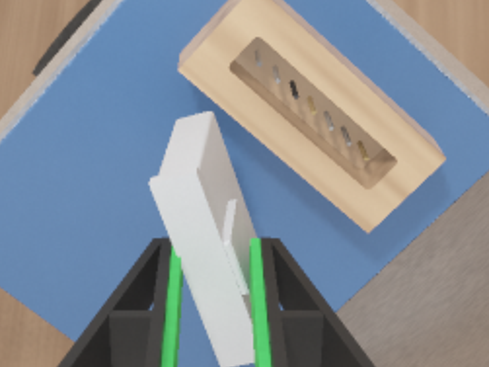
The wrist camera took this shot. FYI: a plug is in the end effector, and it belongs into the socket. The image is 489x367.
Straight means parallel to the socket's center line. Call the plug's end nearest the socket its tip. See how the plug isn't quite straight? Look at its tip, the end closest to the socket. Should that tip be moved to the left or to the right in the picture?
Left
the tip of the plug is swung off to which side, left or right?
right
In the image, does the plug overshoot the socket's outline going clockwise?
Yes.
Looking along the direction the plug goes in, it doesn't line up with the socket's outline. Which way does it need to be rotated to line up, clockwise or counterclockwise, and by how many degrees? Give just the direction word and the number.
counterclockwise 30
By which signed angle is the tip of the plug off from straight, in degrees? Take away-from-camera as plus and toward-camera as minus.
-4°
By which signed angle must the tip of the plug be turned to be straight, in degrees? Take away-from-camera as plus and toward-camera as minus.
+4°
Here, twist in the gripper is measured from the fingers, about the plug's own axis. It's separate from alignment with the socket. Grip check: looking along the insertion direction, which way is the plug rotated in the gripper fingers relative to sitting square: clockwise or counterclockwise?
Counterclockwise
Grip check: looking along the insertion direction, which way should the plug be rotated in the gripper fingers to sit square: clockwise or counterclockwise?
Clockwise
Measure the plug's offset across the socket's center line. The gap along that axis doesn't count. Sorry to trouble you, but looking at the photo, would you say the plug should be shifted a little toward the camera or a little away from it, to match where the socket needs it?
toward
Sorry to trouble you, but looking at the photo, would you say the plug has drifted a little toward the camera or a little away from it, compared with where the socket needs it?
away
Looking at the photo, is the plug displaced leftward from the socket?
Yes
